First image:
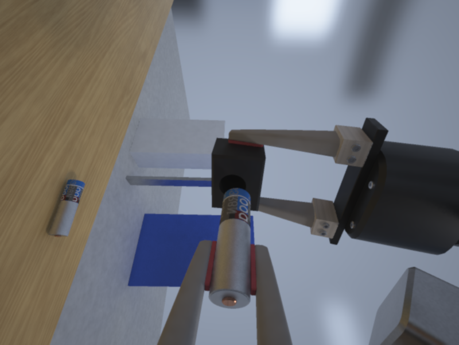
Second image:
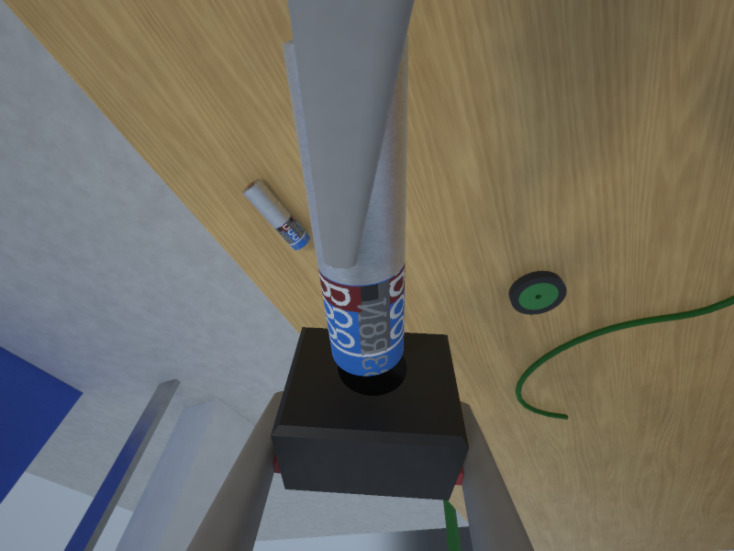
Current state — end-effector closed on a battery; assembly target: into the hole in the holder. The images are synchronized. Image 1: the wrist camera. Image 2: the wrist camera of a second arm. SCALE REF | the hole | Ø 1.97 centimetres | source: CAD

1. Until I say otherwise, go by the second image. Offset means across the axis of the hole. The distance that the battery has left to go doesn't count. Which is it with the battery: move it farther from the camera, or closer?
Move it farther from the camera, 3.9 mm.

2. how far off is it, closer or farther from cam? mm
closer, 3.9 mm

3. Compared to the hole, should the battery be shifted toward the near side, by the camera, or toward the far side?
Toward the far side, 3.9 mm.

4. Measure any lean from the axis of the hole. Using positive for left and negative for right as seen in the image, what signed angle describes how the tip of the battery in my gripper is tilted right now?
-4°

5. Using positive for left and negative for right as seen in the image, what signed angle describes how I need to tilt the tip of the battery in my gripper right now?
4°

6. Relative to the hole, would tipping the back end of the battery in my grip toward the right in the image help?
Yes

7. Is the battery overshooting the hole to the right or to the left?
left

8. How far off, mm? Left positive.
1.4 mm

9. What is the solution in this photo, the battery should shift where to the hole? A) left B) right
B
